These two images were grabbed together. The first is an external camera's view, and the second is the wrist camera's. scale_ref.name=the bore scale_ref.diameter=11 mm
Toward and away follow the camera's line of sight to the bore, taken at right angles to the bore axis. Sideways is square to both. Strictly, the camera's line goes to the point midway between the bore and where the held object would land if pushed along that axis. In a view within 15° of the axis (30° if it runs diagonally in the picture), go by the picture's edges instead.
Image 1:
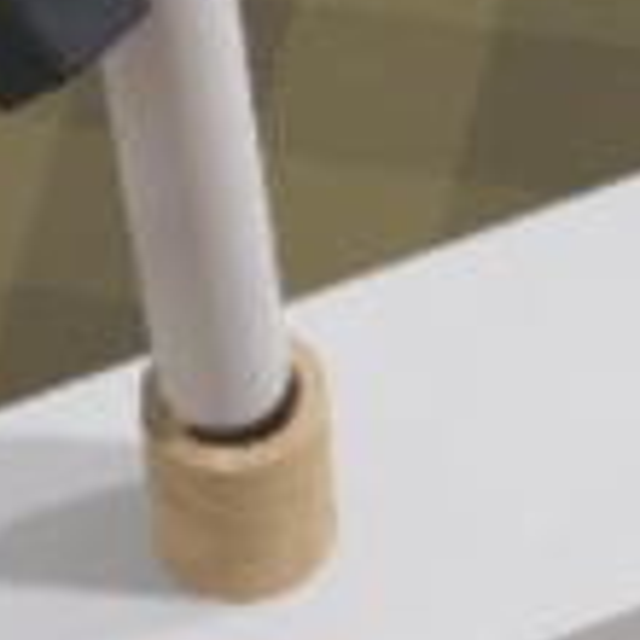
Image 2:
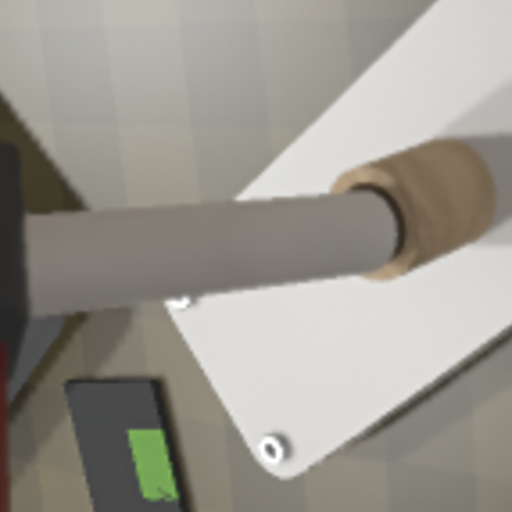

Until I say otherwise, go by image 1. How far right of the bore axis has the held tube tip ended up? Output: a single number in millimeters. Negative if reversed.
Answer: -0.6
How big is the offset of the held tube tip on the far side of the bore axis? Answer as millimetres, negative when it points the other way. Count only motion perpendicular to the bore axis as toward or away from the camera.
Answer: 0.5
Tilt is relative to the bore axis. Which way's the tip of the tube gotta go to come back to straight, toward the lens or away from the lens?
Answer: Toward
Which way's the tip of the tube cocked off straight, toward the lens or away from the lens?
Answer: Away
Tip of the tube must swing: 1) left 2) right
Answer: 1
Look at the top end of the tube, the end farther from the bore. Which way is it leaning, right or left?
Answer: Left
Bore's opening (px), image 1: [232, 393]
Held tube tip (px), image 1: [223, 369]
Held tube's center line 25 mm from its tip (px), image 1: [199, 221]
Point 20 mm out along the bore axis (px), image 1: [219, 237]
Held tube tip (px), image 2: [363, 232]
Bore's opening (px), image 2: [370, 224]
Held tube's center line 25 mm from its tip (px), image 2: [226, 247]
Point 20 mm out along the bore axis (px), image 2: [269, 265]
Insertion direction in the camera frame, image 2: [0.78, -0.19, 0.59]
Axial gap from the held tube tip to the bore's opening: 2.5 mm
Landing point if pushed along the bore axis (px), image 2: [375, 227]
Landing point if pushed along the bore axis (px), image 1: [225, 388]
